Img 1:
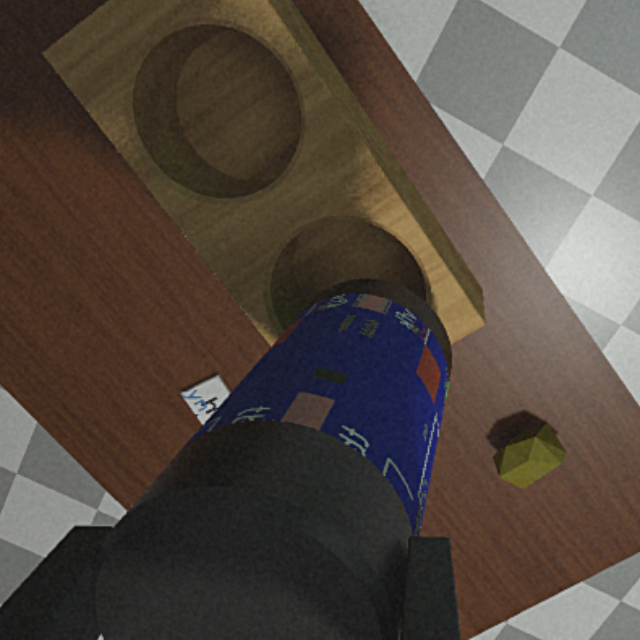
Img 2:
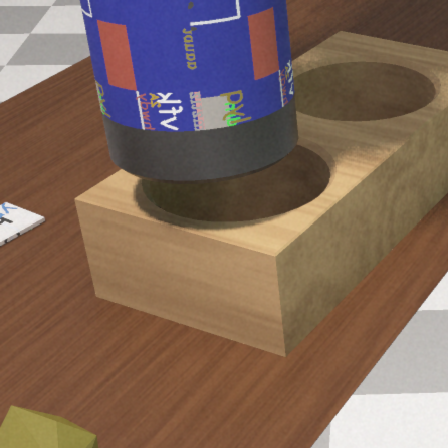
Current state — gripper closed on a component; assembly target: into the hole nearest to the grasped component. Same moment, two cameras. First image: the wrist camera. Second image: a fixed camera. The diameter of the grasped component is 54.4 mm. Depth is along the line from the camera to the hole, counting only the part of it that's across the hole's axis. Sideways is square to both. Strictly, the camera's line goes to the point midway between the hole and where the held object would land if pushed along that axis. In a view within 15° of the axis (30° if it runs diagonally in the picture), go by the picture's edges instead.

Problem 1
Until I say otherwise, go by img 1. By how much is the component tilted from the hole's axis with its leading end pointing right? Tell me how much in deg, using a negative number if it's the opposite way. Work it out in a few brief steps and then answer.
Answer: Leading end at (372, 353)
50 mm back along its center line: (332, 436)
If it were straight, that would be at (346, 440)
The difference has a component of 14.6 px left
At about 3.84 px/mm, that's 14.6 / 3.84 = 3.8 mm
Its tail end leans asin(3.8 / 50) = 4° that way, so its leading end points right
=> 4

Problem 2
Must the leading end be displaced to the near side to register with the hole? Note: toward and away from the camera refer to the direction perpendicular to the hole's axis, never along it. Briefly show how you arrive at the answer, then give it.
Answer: Img 1: leading end at (372, 353), hole at (347, 297)
Img 2: leading end at (206, 148), hole at (240, 173)
Let g be the gap along the axis, d the offset away from img 1's camera, and s the offset to the right in img 1
s ≈ 15.3 mm
In img 1 it looks 13.2 mm out along the axis: 0.41 g + 0.91 d - 0.08 s = 13.2
In img 2 it looks 8.0 mm out along the axis: 0.88 g + 0.02 d - 0.47 s = 8.0
Solving: g = 17.1 mm, d = 8.2 mm
=> yes
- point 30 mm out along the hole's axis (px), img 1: (330, 333)
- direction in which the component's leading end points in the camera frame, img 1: [0.11, -0.27, 0.96]
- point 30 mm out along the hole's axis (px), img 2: (229, 85)
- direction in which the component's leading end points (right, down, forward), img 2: [0.01, 0.87, 0.50]
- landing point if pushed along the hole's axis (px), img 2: (213, 198)
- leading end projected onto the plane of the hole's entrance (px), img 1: (379, 332)
